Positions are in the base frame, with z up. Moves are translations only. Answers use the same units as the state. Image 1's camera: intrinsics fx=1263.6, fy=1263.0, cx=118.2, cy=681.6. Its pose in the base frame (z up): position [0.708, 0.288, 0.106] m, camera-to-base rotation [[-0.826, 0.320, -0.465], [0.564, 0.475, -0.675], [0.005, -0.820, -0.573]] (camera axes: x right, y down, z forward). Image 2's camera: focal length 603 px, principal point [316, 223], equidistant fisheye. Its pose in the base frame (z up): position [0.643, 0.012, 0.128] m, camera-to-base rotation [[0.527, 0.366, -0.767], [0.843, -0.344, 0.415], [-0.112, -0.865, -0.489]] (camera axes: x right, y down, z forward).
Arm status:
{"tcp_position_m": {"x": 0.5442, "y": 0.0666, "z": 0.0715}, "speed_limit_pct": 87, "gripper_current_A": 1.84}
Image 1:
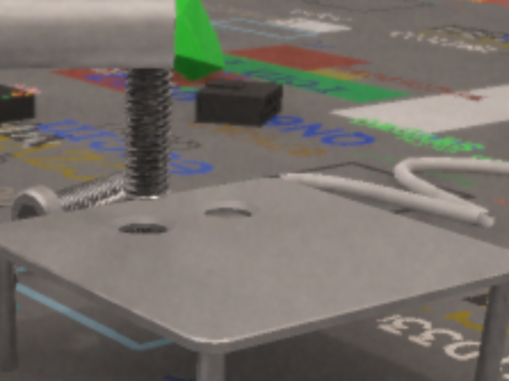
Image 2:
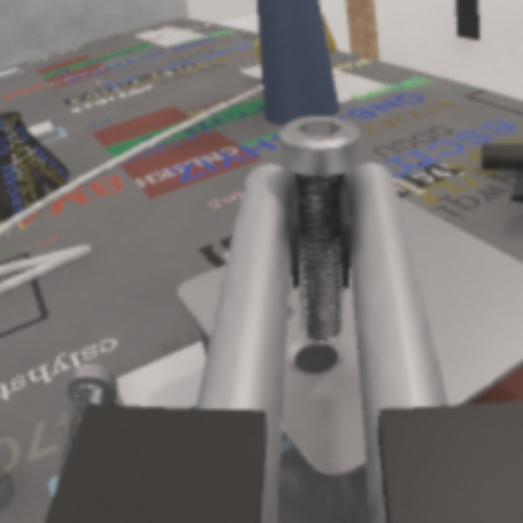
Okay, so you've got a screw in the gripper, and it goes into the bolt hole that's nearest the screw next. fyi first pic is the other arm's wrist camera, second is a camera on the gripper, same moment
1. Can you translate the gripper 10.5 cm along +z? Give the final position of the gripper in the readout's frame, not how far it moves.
{"x": 0.5442, "y": 0.0666, "z": 0.1765}
